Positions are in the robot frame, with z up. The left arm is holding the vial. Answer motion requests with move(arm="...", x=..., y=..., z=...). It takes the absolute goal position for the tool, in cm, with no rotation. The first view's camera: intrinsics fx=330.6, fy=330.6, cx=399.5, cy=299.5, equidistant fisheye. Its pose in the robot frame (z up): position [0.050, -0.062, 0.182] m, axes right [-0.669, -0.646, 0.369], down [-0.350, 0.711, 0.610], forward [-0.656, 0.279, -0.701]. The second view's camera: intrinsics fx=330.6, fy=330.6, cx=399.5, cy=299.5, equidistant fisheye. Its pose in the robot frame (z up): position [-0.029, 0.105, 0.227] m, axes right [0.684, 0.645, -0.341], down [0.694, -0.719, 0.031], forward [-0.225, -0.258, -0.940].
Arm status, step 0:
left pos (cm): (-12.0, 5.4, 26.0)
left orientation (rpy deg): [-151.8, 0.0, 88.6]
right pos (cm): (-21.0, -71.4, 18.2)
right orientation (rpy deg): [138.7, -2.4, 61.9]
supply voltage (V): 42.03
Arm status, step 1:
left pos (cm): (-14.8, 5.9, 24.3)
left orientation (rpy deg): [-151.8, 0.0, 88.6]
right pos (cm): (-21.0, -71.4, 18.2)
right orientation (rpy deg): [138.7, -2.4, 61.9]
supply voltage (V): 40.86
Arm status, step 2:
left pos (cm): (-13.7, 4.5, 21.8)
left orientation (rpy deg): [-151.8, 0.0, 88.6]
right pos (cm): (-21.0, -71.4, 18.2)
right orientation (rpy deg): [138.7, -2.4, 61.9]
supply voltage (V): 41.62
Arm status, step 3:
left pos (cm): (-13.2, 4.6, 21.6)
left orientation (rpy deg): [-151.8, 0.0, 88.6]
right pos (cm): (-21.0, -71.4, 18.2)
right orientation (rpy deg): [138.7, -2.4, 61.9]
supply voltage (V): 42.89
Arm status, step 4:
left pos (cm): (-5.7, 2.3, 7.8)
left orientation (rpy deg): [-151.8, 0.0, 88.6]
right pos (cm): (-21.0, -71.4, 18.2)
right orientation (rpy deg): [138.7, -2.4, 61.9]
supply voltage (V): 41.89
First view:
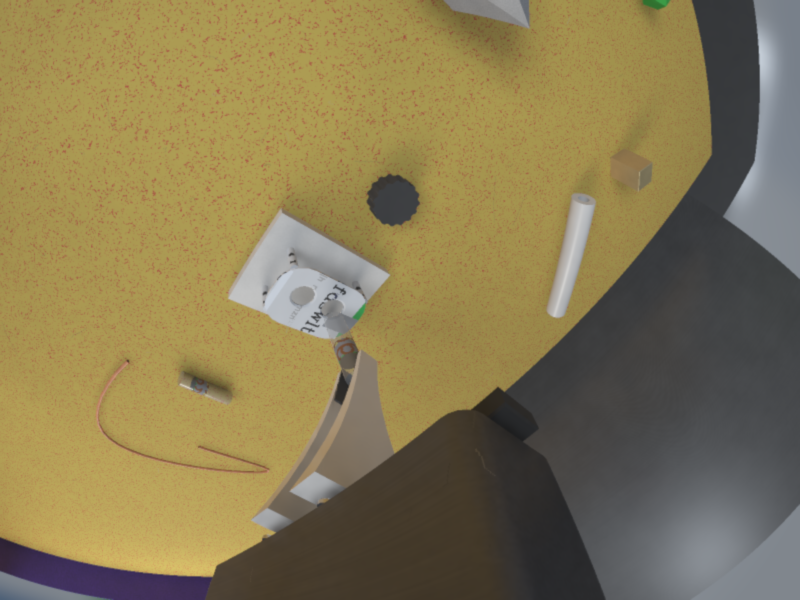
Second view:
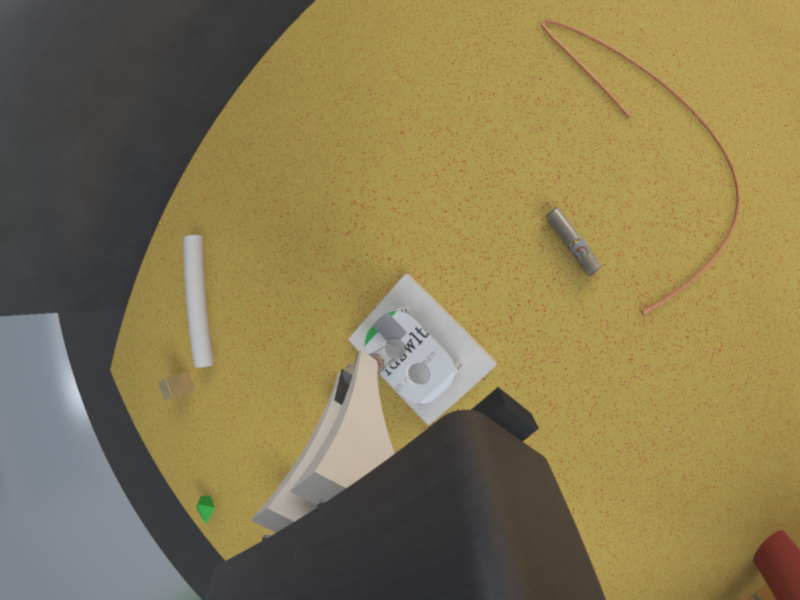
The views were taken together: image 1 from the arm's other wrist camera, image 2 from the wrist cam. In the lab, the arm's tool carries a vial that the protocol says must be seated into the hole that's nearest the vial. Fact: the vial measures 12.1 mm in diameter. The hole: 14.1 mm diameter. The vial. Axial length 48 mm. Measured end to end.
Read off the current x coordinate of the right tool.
-21.0 cm
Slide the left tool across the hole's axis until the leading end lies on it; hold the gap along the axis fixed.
move(arm="left", x=-5.9, y=2.2, z=7.8)
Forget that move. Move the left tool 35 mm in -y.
move(arm="left", x=-5.7, y=-1.2, z=7.8)
